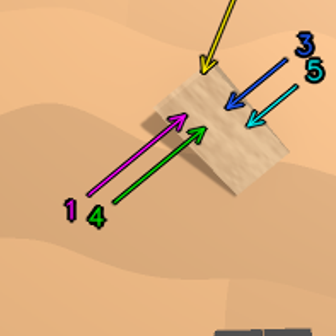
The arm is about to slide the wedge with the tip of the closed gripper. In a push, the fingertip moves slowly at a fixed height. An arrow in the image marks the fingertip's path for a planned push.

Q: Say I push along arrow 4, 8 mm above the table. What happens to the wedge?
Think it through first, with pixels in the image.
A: The push goes from [114, 202] to [203, 128].
In the image, it goes mostly right.
The center of mass is at [215, 118].
The push's line passes through the center of mass.
Pushing right, through the center of mass, slides it with almost no turn.
Answer: It slides along with almost no turn.
